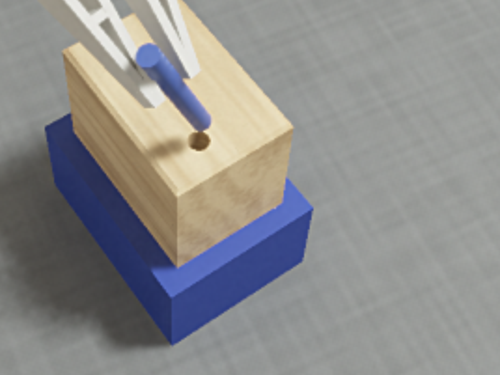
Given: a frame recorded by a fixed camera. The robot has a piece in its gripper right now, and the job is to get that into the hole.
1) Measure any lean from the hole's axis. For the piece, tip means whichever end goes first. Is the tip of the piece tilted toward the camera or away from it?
away
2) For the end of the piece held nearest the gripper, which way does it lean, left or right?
left
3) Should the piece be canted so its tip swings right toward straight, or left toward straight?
Left
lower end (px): (201, 121)
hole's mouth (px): (198, 141)
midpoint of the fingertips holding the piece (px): (172, 89)
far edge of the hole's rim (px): (199, 131)
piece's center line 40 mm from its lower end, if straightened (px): (204, 14)
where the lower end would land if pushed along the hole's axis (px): (200, 143)
